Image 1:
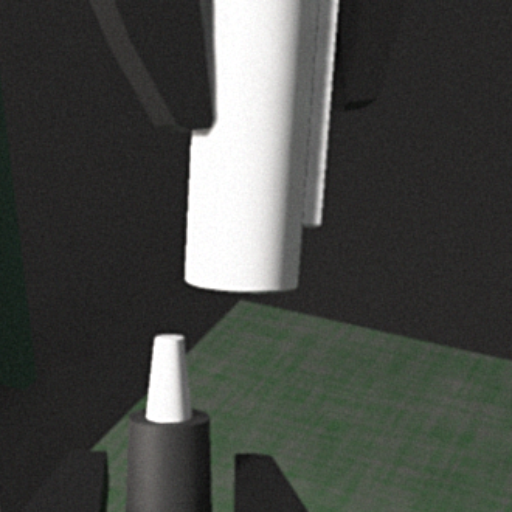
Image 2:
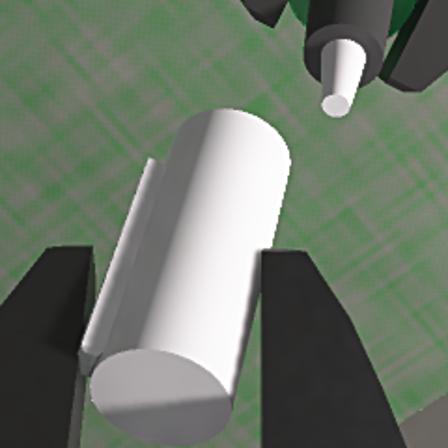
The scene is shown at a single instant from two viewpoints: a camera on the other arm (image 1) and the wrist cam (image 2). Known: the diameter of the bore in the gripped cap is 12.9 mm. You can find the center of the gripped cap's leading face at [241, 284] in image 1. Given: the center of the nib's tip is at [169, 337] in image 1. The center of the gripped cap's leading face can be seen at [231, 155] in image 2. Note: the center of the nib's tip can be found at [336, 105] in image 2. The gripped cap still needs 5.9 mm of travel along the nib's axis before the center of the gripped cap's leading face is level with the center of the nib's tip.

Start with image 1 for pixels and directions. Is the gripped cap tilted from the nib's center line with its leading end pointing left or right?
left
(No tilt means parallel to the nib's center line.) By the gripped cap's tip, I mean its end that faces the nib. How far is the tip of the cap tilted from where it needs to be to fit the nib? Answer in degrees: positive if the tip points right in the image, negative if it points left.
-2°
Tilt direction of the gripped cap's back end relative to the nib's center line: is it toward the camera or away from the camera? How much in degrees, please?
0 deg
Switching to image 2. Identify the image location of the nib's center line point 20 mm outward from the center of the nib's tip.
[321, 205]
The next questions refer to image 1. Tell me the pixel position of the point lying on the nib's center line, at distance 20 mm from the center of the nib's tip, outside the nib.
[170, 185]
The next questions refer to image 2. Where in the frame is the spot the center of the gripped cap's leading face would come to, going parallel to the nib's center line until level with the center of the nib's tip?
[237, 128]
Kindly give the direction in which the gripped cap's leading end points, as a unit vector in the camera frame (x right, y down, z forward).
[0.14, -0.68, 0.72]
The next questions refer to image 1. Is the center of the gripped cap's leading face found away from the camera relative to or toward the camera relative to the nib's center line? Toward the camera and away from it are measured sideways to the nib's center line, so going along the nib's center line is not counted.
away
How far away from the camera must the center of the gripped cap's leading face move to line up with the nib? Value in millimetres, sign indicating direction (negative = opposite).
-10.3
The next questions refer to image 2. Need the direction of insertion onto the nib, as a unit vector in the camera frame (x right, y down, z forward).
[0.11, -0.69, 0.72]
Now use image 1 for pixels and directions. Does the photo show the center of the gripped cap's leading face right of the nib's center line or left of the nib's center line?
right
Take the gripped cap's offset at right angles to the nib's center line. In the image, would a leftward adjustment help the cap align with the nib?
Yes
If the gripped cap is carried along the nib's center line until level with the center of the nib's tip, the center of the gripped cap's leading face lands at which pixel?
[240, 325]
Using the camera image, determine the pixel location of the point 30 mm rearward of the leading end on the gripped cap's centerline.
[255, 61]
